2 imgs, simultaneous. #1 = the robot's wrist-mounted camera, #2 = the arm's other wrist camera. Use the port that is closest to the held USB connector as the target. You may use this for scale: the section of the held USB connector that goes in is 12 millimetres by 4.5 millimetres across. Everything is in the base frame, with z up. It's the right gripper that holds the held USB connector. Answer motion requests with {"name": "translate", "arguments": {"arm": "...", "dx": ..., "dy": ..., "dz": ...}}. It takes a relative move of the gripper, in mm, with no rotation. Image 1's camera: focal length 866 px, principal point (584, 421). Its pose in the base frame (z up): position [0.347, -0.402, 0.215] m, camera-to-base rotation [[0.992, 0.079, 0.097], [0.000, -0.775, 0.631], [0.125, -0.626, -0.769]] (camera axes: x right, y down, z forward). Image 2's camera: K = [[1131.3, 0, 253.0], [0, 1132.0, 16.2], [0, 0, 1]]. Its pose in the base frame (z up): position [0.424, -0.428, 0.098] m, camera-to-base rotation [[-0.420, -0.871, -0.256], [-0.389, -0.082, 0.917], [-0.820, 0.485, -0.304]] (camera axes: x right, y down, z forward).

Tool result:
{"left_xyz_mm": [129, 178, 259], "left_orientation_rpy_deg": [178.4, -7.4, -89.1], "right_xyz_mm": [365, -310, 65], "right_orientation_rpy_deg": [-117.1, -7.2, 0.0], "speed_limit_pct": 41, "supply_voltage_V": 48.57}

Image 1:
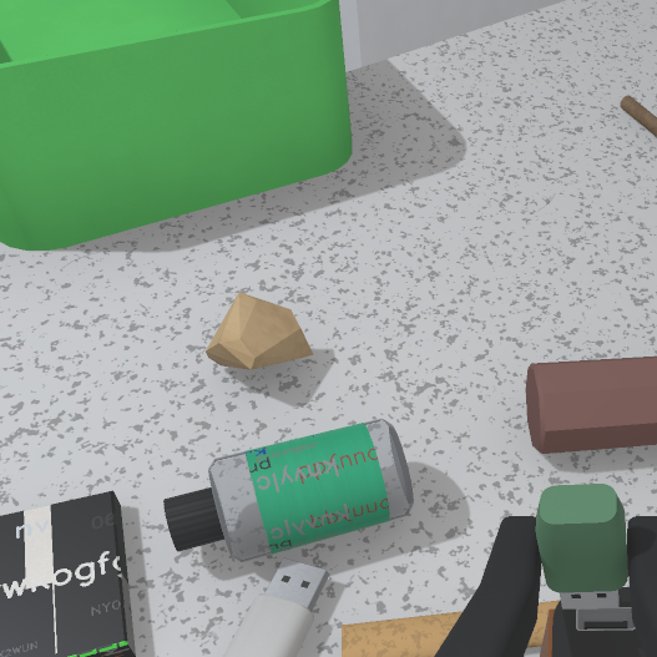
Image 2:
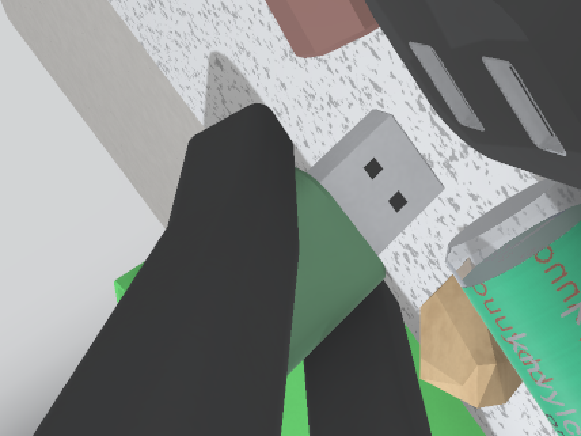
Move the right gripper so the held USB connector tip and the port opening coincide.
{"name": "translate", "arguments": {"arm": "right", "dx": 4, "dy": -1, "dz": -7}}
